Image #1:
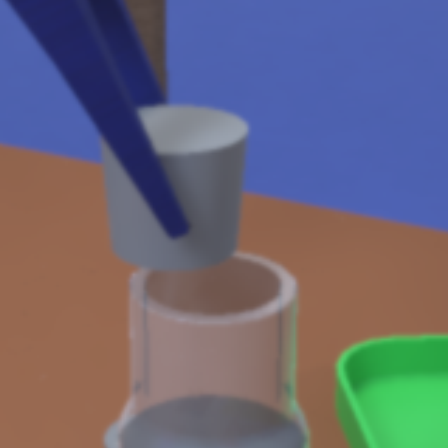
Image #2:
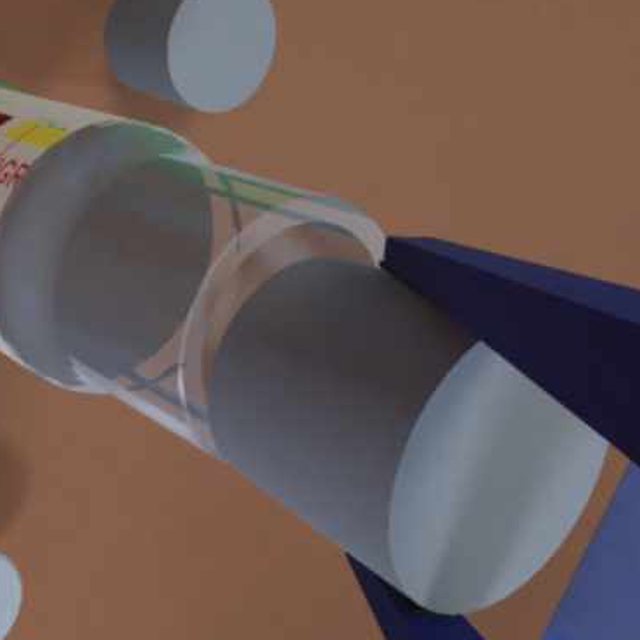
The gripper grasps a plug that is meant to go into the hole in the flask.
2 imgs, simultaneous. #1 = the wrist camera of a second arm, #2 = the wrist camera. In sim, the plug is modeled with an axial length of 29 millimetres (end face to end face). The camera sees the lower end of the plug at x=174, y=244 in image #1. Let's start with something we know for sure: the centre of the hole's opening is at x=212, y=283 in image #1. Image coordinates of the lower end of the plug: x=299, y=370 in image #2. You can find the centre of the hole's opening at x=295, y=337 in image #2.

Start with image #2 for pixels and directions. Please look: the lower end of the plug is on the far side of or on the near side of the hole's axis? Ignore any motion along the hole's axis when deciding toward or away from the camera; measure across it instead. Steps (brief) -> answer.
Image #2: leading end at x=299, y=370, hole at x=295, y=337
Image #1: leading end at x=174, y=244, hole at x=212, y=283
Let g be the gap along the axis, d the offset away from image #2's camera, and s the offset downward in image #2
s ≈ 3.7 mm
In image #2 it looks 2.1 mm out along the axis: 0.76 g + 0.65 d - 0.01 s = 2.1
In image #1 it looks 9.2 mm out along the axis: 0.9 g - 0.2 d - 0.39 s = 9.2
Solving: g = 10.0 mm, d = -8.4 mm
So: Near side

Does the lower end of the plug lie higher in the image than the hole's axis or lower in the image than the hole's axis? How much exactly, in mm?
Lower, 3.7 mm
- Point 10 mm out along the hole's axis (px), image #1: x=212, y=245
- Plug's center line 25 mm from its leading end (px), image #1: x=173, y=144
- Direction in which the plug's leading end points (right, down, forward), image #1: [0.03, 0.94, 0.33]
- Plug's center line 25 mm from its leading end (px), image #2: x=473, y=451
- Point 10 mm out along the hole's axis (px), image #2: x=351, y=362
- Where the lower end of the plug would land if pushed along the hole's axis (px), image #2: x=244, y=345
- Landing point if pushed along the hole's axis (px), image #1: x=174, y=282
